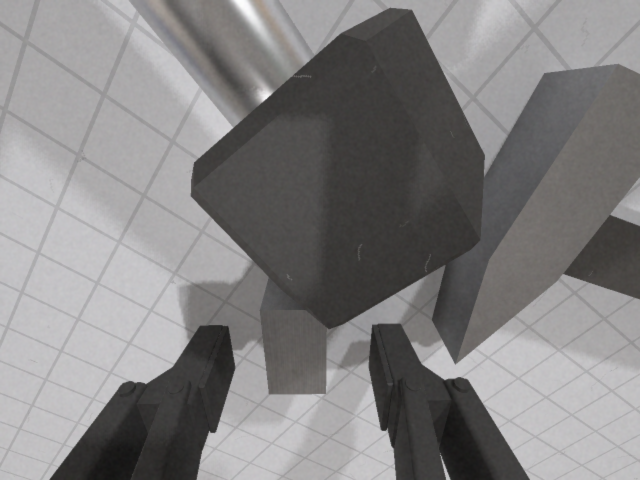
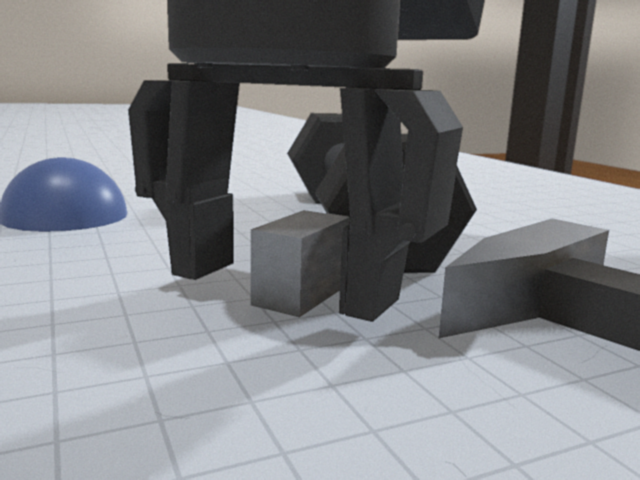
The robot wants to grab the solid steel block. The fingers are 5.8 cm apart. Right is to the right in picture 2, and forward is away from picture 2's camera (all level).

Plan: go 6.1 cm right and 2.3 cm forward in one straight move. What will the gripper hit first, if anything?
The hammer
